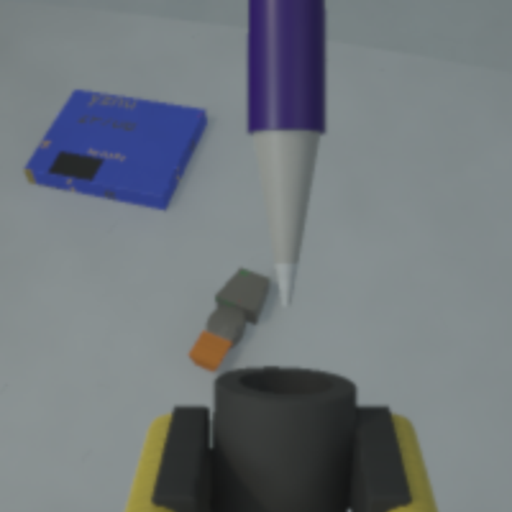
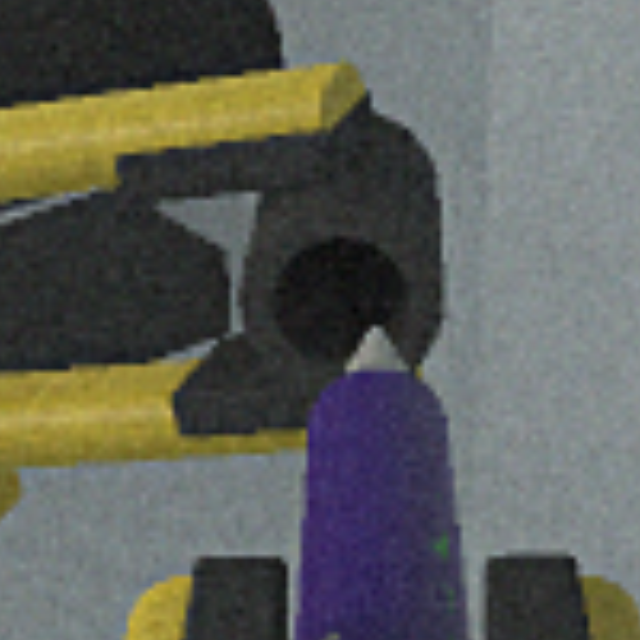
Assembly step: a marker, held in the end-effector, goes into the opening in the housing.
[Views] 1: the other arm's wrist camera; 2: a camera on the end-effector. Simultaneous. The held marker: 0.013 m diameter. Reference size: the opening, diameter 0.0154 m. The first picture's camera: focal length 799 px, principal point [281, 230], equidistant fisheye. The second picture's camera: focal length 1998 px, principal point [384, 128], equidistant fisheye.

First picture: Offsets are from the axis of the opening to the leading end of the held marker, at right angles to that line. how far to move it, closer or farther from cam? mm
closer, 4.3 mm
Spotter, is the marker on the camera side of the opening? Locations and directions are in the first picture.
No
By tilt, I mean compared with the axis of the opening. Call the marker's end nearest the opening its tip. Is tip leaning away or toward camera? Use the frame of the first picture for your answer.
toward
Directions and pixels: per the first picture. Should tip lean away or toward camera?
away
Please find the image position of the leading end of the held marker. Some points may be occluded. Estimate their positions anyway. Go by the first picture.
[286, 305]
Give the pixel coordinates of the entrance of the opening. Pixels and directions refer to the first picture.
[286, 382]
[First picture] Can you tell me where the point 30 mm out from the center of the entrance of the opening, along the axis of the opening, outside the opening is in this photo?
[295, 196]
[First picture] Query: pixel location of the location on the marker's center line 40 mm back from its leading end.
[286, 63]
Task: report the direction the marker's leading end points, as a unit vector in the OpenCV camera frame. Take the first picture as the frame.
[0.00, 1.00, 0.02]
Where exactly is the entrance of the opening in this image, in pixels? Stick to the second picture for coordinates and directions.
[341, 302]
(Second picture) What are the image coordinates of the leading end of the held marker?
[376, 332]
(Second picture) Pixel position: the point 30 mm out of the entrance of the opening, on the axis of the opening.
[331, 413]
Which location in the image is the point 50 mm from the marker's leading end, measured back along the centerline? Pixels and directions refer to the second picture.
[380, 530]
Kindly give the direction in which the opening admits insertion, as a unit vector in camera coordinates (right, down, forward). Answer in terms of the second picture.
[0.01, -0.28, 0.96]
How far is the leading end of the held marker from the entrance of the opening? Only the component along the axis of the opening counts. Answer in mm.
11.9 mm
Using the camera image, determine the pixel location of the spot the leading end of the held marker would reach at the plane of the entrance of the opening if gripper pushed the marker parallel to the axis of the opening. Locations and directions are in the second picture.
[378, 292]
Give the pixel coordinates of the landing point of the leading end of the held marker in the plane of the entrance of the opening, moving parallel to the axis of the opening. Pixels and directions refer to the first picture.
[283, 376]
